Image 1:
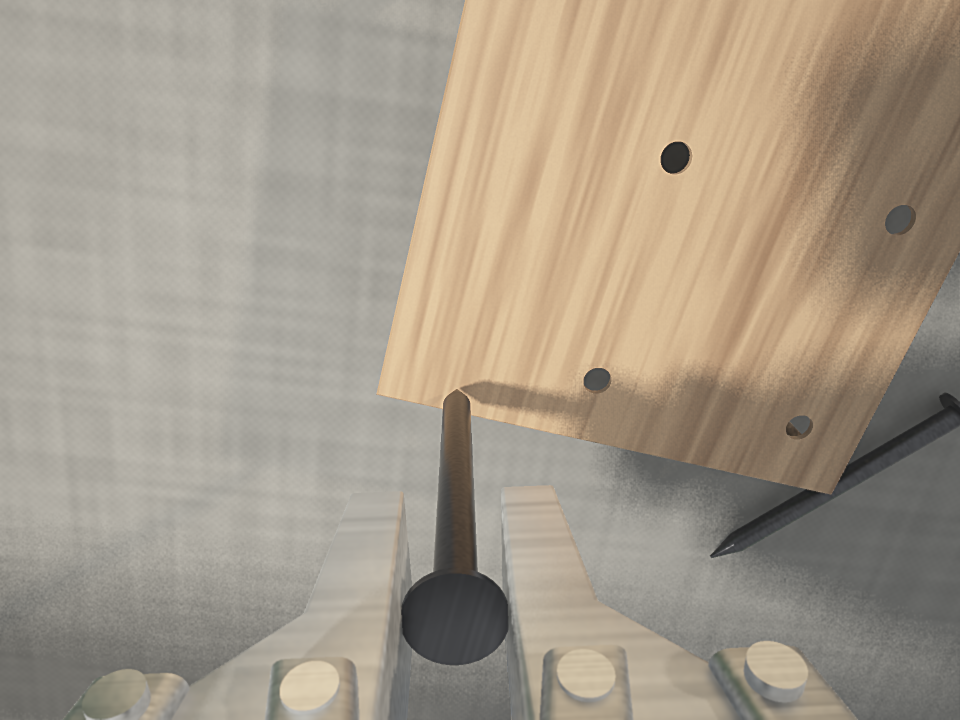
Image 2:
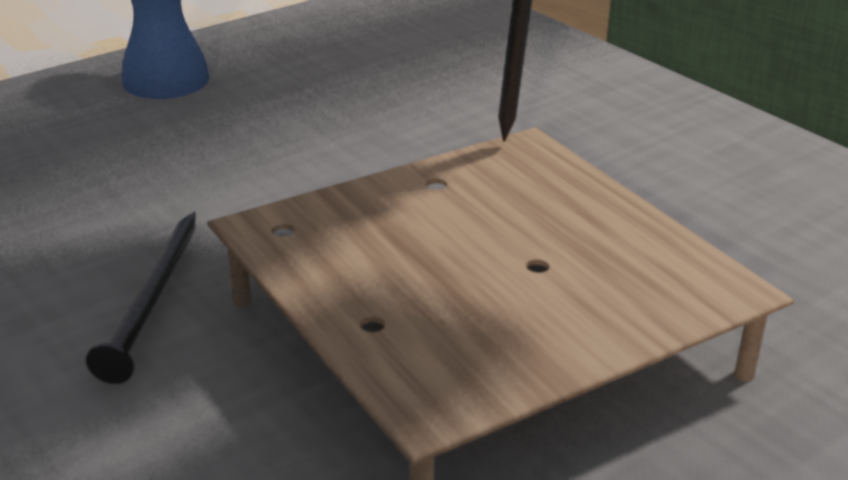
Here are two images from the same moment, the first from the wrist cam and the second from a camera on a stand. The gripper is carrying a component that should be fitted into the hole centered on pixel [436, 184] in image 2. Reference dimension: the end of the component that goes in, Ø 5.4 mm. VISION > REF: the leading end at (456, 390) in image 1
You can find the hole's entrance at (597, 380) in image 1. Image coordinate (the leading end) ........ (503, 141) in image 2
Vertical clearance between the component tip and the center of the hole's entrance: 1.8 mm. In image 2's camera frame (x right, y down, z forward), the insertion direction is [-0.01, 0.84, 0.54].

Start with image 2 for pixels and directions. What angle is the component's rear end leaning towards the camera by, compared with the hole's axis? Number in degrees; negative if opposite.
3.1
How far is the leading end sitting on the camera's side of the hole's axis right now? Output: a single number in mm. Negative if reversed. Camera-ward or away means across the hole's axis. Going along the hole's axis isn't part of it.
-23.1
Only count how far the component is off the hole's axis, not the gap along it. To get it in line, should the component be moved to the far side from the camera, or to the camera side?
To the camera side, 23.1 mm.
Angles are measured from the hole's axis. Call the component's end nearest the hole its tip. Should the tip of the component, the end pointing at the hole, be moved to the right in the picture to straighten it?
Yes
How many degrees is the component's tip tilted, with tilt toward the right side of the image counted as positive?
-3.6°
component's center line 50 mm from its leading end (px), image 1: (455, 515)
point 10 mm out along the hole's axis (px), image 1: (606, 401)
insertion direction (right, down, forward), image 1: [-0.03, -0.38, 0.92]
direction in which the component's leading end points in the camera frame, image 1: [-0.03, -0.30, 0.95]
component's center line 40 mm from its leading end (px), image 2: (520, 14)
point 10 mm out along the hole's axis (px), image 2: (437, 152)
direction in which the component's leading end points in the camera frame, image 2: [-0.07, 0.81, 0.59]
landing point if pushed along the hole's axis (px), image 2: (503, 147)
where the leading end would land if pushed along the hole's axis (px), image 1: (456, 387)
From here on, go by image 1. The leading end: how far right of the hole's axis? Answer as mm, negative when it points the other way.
-29.1
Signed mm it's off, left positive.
29.1 mm
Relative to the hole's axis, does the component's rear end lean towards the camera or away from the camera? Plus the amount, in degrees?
towards, 4.6 deg
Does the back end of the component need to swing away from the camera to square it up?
Yes
